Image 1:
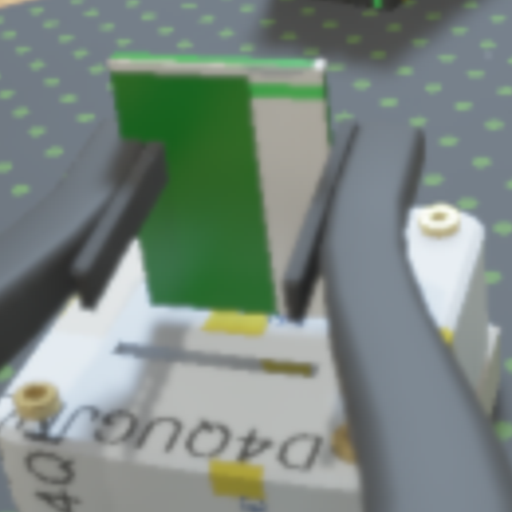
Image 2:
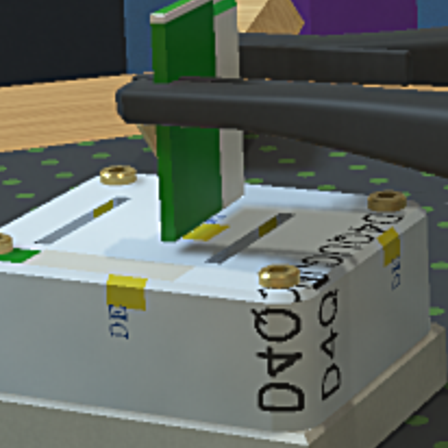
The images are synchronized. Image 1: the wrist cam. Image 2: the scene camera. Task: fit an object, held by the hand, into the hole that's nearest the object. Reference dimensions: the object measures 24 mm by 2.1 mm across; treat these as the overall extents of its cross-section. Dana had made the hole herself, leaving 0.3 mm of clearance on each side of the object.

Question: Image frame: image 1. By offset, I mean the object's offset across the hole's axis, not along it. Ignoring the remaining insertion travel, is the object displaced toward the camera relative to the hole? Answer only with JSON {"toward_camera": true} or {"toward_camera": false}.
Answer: {"toward_camera": false}

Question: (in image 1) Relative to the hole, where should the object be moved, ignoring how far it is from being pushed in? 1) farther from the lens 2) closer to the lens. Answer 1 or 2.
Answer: 2

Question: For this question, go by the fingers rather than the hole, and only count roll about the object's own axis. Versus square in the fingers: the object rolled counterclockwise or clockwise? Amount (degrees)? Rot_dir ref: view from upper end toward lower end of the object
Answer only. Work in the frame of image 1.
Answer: Clockwise, 3 deg

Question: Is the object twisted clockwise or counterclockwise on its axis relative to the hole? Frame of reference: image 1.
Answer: Counterclockwise

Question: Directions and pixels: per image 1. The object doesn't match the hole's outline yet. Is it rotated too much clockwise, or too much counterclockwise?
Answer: It's rotated too much counterclockwise.

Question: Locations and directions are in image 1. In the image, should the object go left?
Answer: Yes
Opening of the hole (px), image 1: (213, 359)
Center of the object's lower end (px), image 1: (248, 310)
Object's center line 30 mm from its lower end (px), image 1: (216, 77)
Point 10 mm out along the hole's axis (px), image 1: (201, 286)
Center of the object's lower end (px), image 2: (204, 218)
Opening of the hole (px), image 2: (251, 237)
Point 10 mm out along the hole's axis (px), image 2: (248, 167)
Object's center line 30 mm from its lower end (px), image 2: (194, 10)
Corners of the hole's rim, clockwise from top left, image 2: (203, 262), (280, 212), (297, 214), (221, 264)
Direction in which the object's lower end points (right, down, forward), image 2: [0.05, 0.98, 0.18]
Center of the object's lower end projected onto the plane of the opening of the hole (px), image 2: (204, 228)
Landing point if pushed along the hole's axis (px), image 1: (249, 320)

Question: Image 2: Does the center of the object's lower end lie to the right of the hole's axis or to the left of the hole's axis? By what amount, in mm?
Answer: Left, 6.5 mm
